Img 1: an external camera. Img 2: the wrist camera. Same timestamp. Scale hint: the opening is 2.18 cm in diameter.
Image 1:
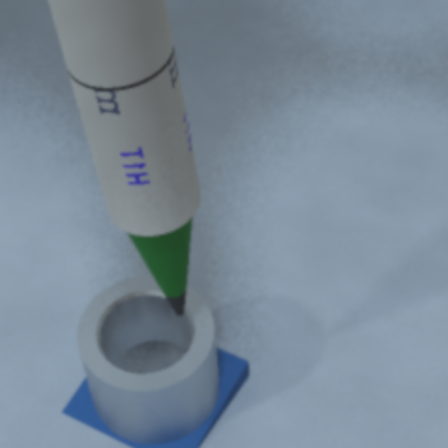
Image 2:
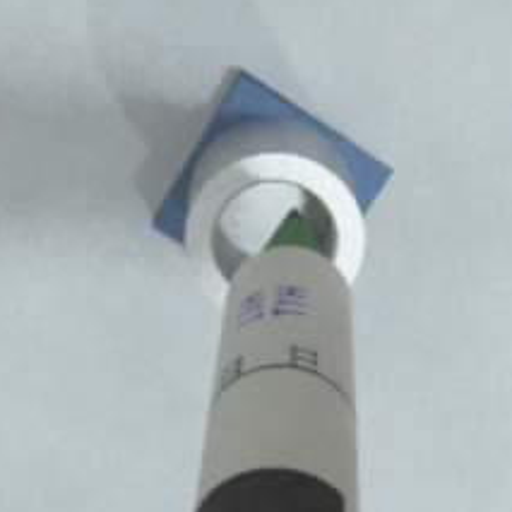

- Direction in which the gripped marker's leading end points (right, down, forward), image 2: [-0.01, -0.52, 0.85]
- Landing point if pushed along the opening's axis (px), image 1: (183, 339)

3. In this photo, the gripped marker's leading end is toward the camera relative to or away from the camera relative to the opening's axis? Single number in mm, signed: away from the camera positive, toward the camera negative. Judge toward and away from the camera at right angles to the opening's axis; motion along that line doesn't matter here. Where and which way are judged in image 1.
-4.0

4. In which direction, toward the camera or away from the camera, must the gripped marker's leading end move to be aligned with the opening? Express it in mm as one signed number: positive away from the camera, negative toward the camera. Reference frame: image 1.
4.0
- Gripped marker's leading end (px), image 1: (180, 312)
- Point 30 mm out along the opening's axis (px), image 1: (131, 253)
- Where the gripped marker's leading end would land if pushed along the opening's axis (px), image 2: (292, 194)
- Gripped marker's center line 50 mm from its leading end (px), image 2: (286, 344)

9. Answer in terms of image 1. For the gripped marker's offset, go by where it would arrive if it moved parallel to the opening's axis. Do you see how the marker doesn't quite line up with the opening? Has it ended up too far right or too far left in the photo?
It's ended up too far right.
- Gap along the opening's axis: 11.0 mm
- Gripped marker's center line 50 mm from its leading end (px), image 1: (143, 154)

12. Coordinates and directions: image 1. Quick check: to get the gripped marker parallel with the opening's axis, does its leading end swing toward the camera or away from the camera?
Away
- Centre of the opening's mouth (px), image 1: (145, 330)
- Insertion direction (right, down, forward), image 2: [-0.06, -0.46, 0.88]

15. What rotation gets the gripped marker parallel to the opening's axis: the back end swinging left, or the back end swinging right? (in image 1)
Right

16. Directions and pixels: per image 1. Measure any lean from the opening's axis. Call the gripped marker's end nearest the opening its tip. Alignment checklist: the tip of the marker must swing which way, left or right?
left
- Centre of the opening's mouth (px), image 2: (275, 241)
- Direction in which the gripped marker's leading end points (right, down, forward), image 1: [0.19, 0.65, 0.73]
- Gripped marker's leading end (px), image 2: (294, 213)
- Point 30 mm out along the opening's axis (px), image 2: (279, 302)

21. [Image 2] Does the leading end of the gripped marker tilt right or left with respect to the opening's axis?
Right

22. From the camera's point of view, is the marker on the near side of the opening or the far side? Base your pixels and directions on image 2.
The near side.
